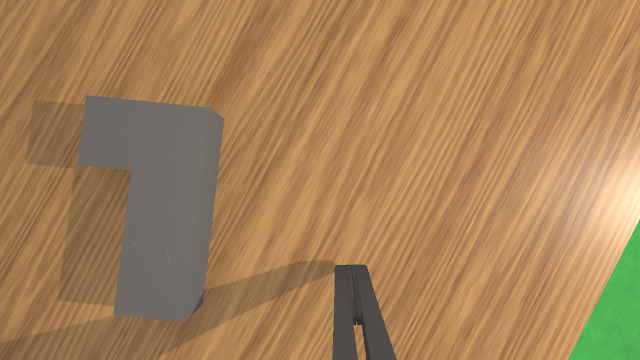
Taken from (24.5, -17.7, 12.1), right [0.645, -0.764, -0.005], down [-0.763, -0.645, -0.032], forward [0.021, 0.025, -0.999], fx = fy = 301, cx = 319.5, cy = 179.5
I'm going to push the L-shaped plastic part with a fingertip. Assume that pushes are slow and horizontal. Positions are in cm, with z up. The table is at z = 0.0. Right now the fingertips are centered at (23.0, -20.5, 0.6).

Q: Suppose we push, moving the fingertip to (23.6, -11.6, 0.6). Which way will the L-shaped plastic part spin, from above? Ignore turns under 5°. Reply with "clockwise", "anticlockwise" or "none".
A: anticlockwise

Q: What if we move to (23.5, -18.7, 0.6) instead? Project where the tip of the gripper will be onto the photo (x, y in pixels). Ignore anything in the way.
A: (322, 225)

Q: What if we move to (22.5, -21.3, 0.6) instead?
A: (358, 292)
